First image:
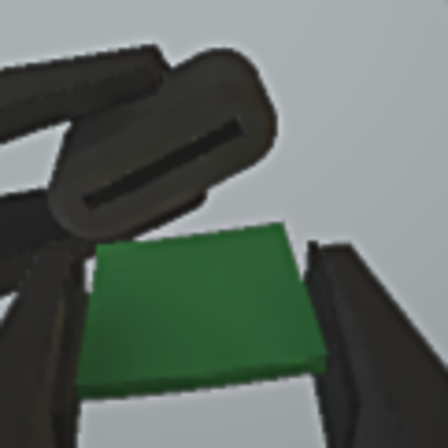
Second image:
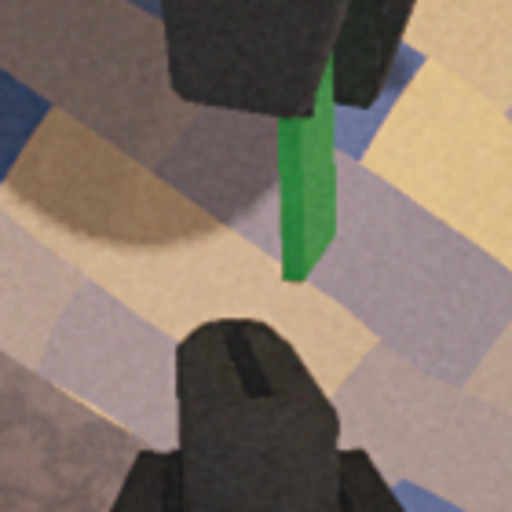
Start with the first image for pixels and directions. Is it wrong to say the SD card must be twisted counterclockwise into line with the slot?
No

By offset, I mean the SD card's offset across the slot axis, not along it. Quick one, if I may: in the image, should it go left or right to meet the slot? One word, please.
left

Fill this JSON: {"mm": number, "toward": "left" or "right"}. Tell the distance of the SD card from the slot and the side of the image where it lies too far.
{"mm": 3, "toward": "right"}

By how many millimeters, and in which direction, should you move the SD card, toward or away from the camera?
7 mm toward the camera

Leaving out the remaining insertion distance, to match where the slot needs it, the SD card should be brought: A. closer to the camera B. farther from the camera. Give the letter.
A

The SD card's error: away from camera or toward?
Away from the camera.

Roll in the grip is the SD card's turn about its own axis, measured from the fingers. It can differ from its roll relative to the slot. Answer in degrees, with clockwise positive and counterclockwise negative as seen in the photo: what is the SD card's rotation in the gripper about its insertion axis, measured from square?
-7°
